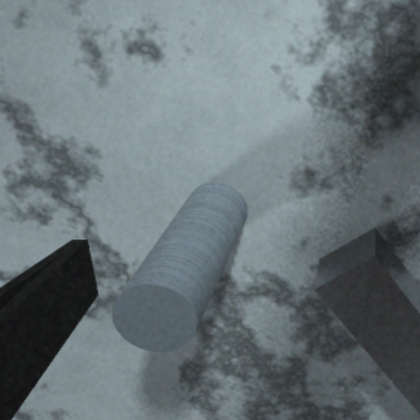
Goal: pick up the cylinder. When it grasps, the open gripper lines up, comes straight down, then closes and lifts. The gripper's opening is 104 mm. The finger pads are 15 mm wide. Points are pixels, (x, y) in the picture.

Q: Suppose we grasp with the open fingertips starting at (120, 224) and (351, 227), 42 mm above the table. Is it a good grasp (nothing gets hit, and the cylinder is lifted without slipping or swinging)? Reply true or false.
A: false
